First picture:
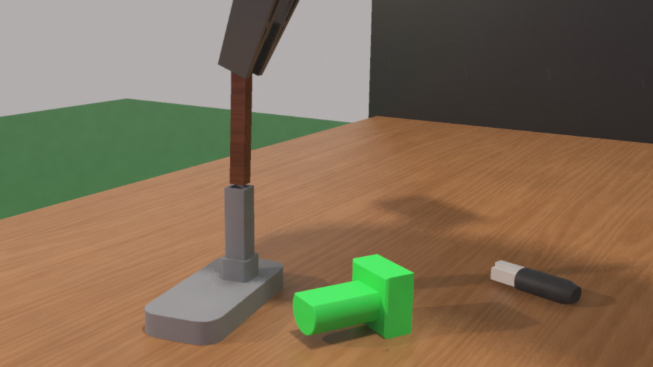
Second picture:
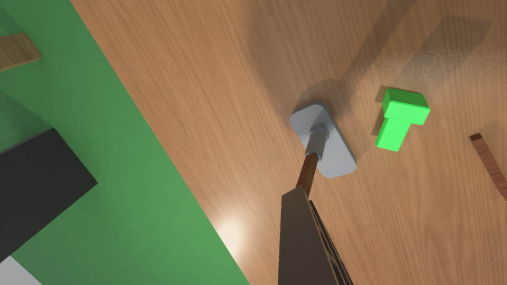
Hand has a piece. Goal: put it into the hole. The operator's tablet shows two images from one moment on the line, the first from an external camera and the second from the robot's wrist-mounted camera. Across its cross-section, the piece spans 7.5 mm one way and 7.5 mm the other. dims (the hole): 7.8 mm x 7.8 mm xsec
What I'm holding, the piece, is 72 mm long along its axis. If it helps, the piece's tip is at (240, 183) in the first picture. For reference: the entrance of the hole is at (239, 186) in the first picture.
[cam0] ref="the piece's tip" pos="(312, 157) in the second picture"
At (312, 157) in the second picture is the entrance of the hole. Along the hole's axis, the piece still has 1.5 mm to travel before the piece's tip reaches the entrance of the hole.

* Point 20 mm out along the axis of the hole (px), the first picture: (238, 145)
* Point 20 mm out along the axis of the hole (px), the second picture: (309, 171)
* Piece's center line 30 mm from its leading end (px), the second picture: (305, 178)
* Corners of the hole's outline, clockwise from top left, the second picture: (306, 155), (314, 152), (319, 159), (311, 162)
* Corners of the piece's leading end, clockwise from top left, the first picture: (229, 183), (236, 180), (250, 182), (243, 185)
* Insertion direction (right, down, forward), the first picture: [-0.02, 0.97, 0.24]
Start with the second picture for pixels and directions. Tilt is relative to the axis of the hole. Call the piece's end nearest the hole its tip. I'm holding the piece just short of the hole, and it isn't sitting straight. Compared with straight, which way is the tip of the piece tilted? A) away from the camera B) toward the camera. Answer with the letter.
A
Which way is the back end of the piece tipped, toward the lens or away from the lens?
Toward the lens
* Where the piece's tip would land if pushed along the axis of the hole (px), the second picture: (312, 156)
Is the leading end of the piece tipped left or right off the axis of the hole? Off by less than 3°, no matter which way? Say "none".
none
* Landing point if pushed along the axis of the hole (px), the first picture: (240, 186)
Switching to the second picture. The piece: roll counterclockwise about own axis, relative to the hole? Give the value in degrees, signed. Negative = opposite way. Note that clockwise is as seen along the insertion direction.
0
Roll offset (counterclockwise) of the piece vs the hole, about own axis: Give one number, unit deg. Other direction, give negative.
0
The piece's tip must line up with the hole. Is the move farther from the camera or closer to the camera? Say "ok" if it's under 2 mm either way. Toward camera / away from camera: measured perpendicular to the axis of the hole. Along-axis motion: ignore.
ok
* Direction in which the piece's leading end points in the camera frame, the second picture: [0.33, -0.49, 0.81]
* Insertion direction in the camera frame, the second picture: [0.32, -0.52, 0.79]
